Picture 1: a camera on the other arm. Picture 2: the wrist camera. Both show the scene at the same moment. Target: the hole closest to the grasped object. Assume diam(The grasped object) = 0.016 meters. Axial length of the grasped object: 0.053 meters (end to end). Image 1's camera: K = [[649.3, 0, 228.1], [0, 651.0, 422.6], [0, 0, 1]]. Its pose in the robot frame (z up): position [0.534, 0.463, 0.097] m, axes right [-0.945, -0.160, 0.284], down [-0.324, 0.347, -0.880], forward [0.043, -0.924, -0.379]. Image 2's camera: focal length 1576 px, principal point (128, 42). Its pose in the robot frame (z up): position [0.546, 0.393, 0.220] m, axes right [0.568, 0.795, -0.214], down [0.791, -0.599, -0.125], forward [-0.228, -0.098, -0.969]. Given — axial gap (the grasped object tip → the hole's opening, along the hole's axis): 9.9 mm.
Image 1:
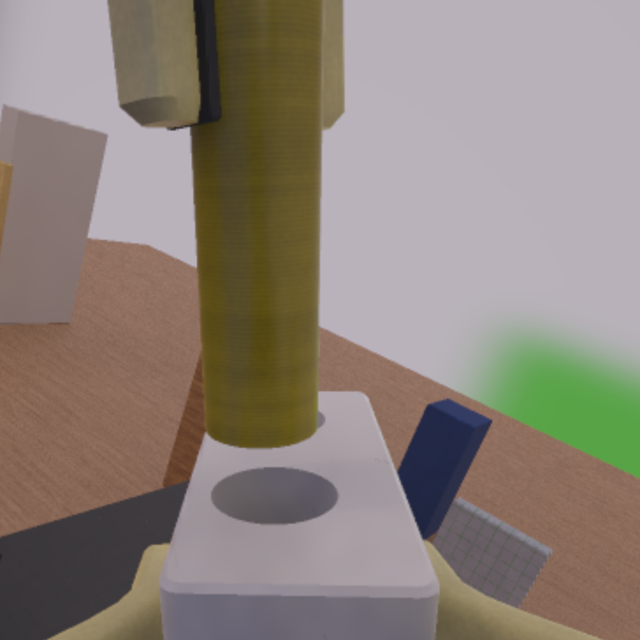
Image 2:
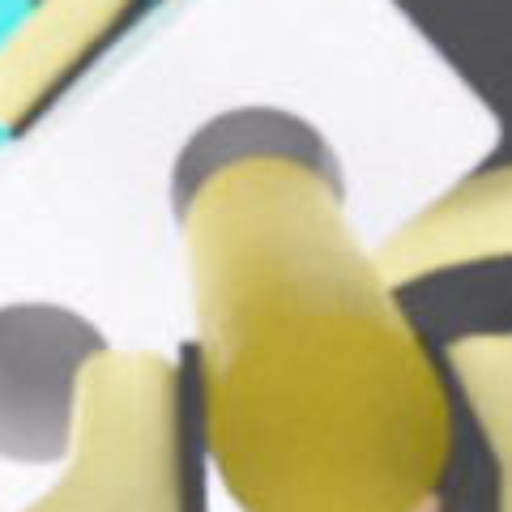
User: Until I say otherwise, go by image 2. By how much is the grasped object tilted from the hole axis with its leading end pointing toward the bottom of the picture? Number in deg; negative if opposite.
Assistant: 1
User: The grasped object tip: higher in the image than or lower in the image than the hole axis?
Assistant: Lower
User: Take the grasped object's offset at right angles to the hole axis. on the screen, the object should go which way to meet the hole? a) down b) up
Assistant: b
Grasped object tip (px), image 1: (261, 426)
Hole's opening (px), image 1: (274, 493)
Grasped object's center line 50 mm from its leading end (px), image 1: (254, 20)
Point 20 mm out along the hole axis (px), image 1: (272, 359)
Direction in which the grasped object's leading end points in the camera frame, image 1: [0.03, 0.93, 0.36]
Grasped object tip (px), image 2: (264, 236)
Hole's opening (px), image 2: (257, 191)
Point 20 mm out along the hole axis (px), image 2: (270, 240)
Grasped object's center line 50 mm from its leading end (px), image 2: (322, 415)
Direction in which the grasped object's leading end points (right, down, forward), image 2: [0.01, -0.12, 0.99]
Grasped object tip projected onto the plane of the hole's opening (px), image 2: (258, 212)
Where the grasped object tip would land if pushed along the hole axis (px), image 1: (262, 489)
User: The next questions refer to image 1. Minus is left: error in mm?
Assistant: -2 mm
